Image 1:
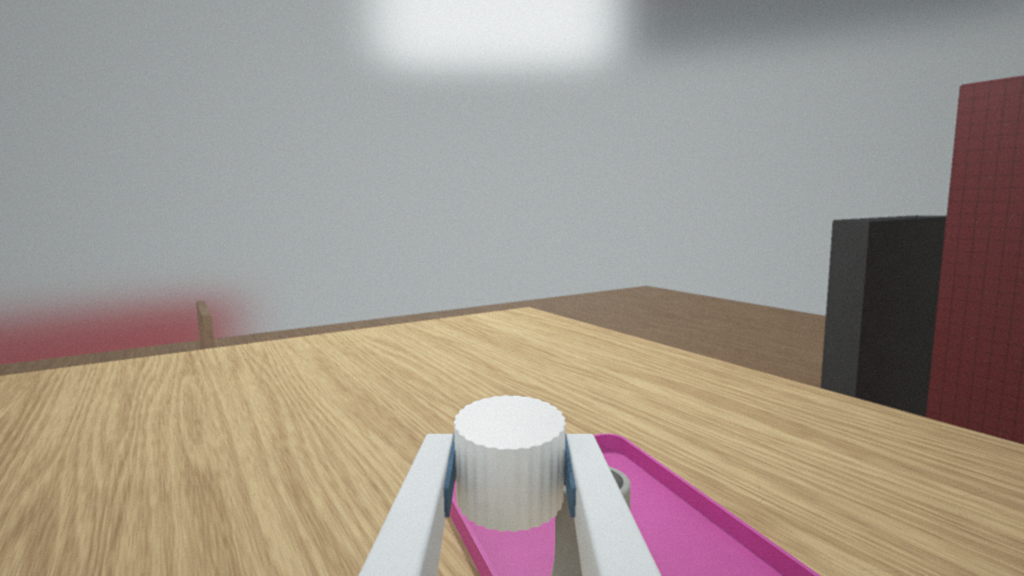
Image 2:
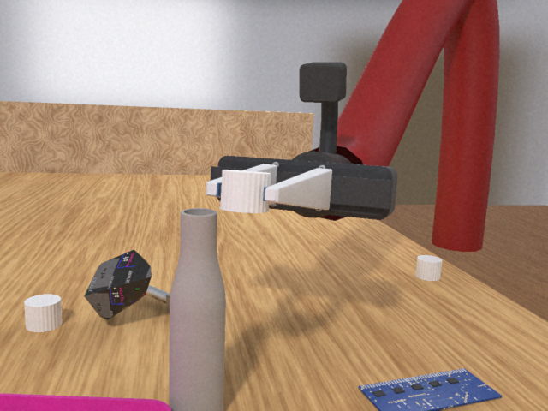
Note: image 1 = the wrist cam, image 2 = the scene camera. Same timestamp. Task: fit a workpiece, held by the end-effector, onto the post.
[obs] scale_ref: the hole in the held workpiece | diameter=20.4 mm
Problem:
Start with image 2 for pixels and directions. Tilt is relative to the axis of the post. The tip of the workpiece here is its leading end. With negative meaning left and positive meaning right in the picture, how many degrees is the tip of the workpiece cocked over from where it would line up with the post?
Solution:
-2.0°
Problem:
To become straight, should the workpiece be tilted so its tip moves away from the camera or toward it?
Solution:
It should be tilted so its tip moves away from the camera.
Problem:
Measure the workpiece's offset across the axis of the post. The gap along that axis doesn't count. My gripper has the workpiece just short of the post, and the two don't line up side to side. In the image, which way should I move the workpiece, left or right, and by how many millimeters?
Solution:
Left, 24 mm
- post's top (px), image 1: (592, 480)
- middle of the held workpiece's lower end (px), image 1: (509, 496)
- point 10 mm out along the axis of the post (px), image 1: (592, 444)
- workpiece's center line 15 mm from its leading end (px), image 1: (509, 441)
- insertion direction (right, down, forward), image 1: [0.01, 0.99, 0.15]
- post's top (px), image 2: (199, 211)
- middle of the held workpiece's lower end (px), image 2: (244, 210)
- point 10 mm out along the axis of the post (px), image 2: (199, 193)
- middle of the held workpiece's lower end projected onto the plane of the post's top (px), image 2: (244, 212)
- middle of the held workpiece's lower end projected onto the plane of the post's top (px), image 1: (509, 502)
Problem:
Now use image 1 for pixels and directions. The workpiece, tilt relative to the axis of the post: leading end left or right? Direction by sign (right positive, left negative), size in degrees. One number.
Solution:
-1.2
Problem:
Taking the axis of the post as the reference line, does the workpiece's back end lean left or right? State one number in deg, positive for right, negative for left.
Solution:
+1.2
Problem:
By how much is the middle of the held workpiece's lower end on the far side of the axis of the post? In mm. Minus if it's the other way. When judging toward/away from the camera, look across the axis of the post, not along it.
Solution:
-12
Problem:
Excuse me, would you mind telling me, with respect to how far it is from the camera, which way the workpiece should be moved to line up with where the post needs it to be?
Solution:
Farther from the camera
